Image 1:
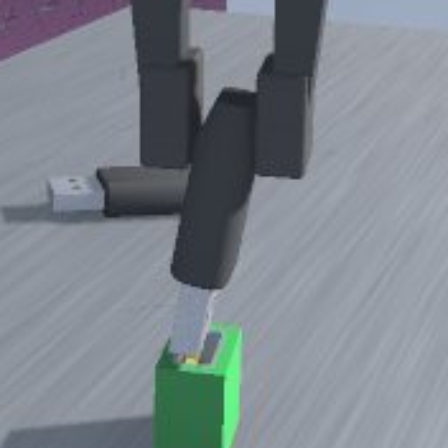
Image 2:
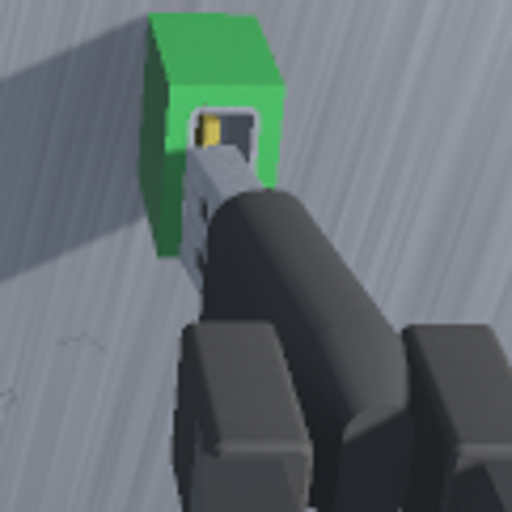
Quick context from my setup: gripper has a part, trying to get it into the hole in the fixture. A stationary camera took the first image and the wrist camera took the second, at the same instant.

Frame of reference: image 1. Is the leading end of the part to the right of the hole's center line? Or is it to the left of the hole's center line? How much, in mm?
Left, 1.7 mm
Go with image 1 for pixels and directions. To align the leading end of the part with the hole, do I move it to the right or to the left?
Right
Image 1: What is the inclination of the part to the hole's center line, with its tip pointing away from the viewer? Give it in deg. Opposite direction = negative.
1
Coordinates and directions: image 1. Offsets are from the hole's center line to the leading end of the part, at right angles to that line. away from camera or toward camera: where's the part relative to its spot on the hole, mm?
toward camera, 1.8 mm
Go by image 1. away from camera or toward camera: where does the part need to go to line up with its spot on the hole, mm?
away from camera, 1.8 mm
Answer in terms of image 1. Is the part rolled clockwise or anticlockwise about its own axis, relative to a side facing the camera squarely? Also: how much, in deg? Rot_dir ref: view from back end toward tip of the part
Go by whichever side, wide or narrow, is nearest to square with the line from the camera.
Clockwise, 5°
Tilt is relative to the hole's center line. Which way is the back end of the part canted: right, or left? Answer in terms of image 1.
It's canted right.
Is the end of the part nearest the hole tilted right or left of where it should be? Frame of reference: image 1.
left
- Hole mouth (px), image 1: (199,347)
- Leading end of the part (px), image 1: (188,340)
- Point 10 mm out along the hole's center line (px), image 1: (201,286)
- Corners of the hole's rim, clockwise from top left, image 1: (190,329), (222,332), (210,366), (175,362)
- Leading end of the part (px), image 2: (206,202)
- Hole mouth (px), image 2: (220,173)
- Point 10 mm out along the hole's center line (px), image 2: (238,229)
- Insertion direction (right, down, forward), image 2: [0.00, -0.40, 0.92]
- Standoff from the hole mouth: 1.8 mm
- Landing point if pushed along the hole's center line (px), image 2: (203,192)
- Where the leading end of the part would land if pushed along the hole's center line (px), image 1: (188,351)
